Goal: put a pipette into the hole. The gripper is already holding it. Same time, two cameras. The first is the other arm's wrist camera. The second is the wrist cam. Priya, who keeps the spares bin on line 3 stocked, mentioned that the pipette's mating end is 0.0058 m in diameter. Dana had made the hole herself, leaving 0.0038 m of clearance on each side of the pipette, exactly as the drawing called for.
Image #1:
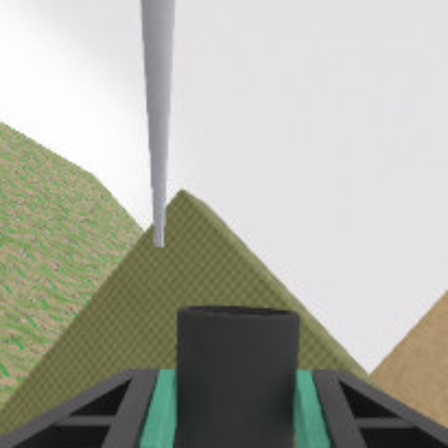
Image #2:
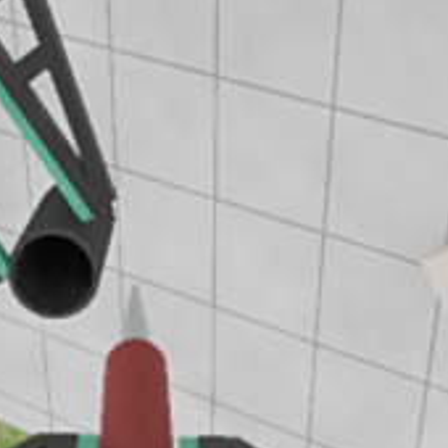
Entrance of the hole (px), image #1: [239, 310]
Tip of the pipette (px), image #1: [159, 246]
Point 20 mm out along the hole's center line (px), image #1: [246, 151]
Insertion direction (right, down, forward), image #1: [-0.05, 0.98, 0.17]
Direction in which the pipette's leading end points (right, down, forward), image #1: [-0.01, 0.99, 0.15]
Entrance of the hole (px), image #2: [53, 274]
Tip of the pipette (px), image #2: [135, 287]
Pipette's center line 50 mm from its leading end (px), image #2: [135, 383]
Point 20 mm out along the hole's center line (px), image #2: [41, 305]
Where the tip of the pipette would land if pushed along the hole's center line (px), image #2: [136, 276]
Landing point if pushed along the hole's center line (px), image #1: [157, 301]
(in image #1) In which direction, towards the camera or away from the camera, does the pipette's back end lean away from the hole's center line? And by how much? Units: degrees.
Away, 1°
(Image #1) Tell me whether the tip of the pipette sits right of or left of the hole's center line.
Left
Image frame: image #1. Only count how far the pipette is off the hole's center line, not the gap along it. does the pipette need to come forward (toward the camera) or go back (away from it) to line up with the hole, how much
forward, 8.8 mm
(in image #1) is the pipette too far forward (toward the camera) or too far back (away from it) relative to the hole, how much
too far back, 8.8 mm
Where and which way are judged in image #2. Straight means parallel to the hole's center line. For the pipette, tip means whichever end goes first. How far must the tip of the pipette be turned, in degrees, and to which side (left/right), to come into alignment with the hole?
2 degrees, right
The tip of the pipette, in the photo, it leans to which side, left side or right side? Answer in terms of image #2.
left
